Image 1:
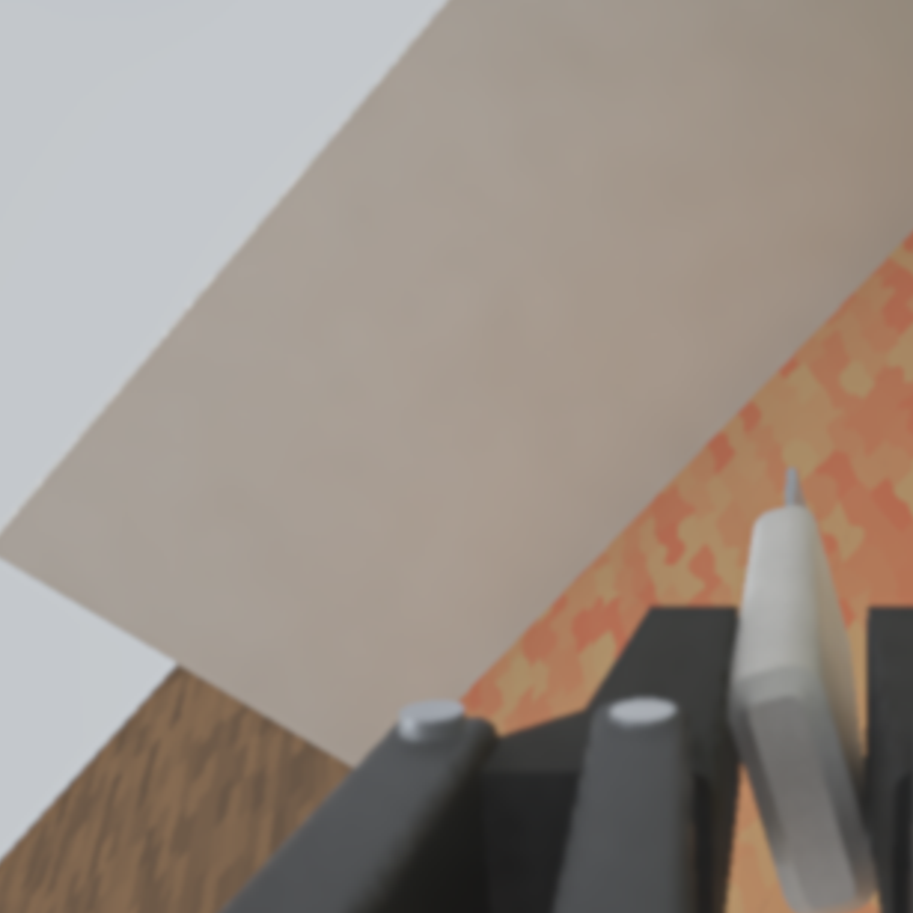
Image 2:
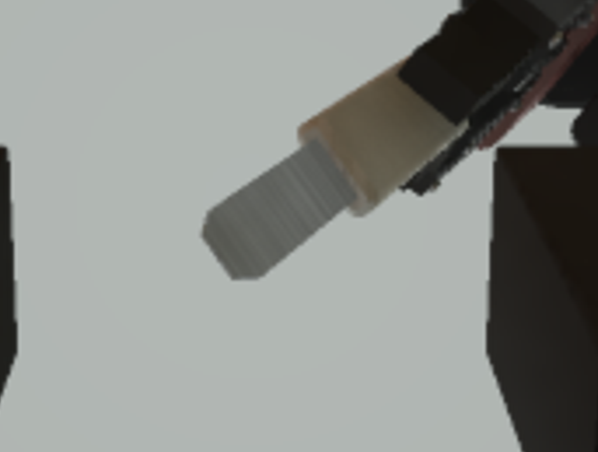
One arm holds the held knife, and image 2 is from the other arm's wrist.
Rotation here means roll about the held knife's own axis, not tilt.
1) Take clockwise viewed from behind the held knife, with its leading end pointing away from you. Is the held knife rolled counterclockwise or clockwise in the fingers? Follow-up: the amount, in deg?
15 degrees counterclockwise

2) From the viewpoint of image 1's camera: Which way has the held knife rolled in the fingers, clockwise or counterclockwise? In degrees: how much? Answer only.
15 degrees counterclockwise

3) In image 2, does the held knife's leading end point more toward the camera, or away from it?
Toward

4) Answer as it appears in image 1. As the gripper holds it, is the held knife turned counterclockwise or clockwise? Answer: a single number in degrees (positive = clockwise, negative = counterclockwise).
-15

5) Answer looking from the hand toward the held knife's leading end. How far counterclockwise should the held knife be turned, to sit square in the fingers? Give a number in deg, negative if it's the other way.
-15
